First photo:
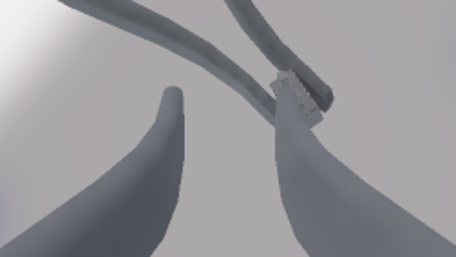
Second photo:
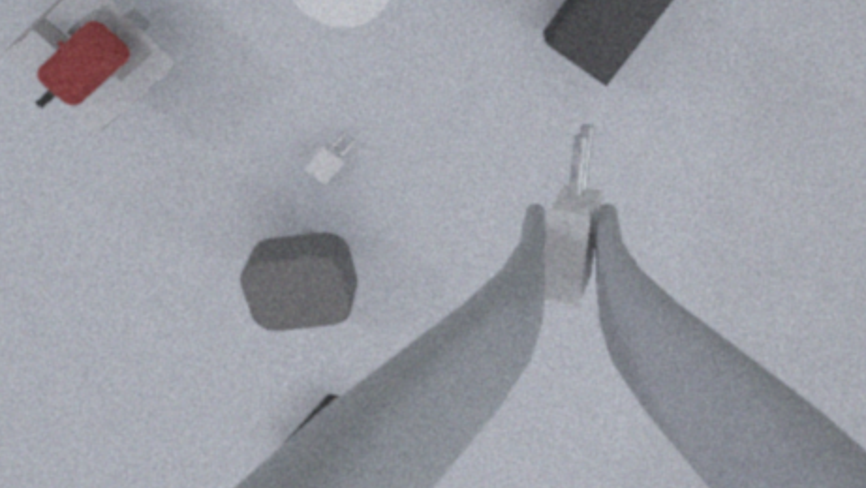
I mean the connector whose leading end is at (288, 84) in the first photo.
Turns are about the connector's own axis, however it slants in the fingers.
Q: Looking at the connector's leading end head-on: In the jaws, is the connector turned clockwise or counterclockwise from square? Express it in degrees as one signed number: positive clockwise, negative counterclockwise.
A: +11.1
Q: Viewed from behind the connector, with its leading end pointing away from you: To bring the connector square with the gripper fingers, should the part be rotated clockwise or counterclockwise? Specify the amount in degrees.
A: 11.1 degrees clockwise
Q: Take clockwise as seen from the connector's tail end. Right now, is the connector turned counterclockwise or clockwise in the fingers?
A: counterclockwise
